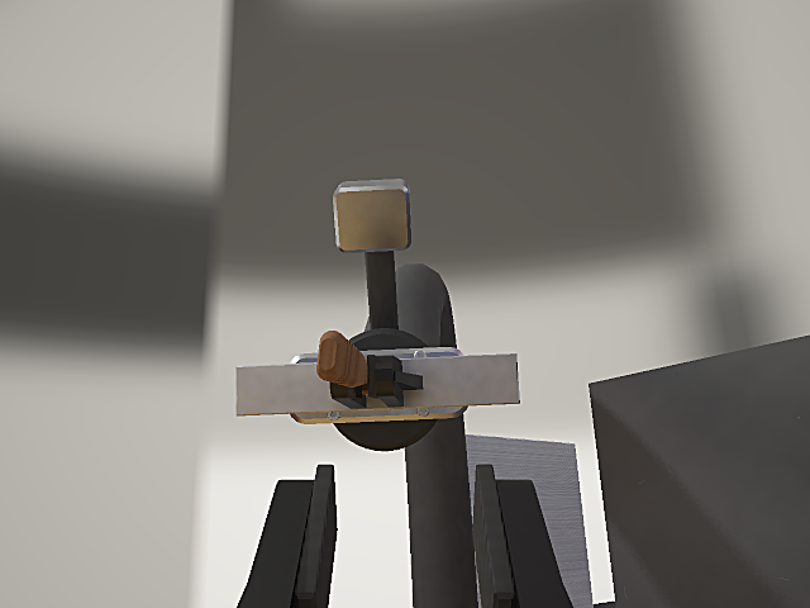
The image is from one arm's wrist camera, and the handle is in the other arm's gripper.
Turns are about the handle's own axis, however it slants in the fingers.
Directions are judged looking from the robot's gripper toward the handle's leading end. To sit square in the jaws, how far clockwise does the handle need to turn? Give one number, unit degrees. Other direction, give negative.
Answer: 9

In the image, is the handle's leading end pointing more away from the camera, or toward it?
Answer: Toward

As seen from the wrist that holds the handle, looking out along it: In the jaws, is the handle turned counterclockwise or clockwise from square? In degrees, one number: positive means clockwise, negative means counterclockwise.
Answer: -9

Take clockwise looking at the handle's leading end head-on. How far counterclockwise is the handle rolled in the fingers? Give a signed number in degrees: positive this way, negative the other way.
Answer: -9

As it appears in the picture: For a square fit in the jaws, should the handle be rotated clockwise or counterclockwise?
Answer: Counterclockwise
